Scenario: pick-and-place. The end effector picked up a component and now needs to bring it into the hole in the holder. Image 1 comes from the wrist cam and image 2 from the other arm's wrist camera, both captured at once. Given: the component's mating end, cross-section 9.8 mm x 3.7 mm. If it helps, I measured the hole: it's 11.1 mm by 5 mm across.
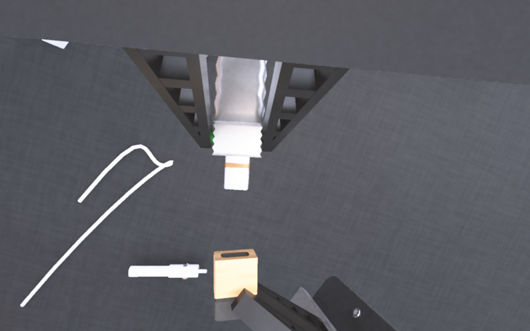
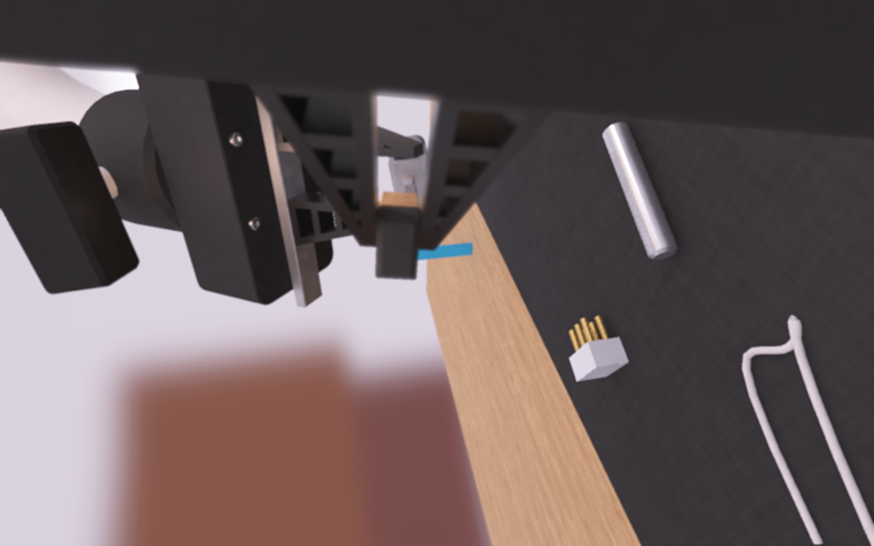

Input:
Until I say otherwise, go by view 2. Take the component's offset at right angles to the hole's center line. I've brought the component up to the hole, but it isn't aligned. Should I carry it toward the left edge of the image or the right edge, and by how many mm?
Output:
The left edge, 4 mm
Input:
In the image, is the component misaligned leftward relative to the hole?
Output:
No
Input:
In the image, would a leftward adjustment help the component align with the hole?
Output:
Yes
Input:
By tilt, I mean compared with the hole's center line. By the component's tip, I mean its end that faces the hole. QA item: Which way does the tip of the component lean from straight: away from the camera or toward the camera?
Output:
The tip leans 2° away from the camera.
